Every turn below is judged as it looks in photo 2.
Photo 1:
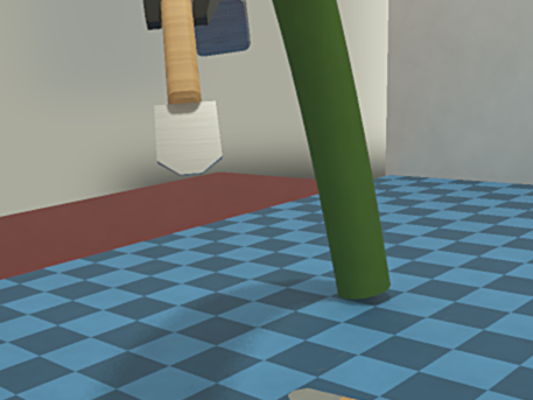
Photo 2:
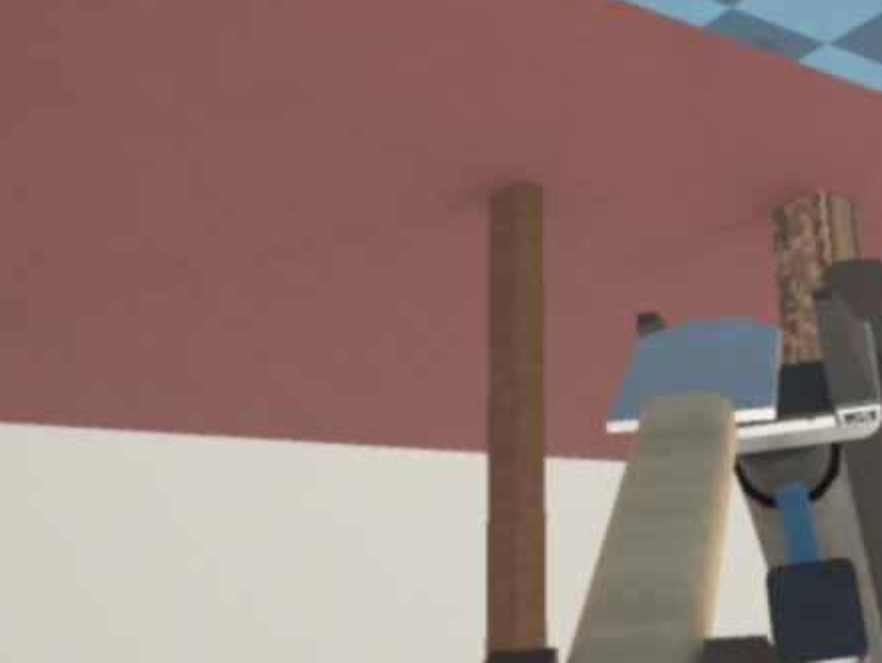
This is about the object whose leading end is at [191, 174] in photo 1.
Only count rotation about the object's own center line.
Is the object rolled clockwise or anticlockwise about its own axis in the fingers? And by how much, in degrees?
5° anticlockwise
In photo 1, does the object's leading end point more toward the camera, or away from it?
toward
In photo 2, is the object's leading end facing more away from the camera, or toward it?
away
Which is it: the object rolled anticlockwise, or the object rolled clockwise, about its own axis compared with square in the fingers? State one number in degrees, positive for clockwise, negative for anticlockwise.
-5
